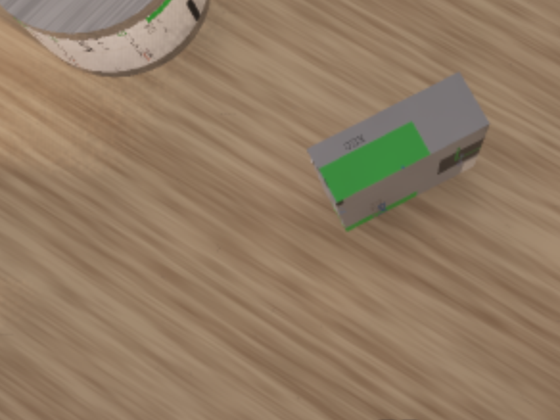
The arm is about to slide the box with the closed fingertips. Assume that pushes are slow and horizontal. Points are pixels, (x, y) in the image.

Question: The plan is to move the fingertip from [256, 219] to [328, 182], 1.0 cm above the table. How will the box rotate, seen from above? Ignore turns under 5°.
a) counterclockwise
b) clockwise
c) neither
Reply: c
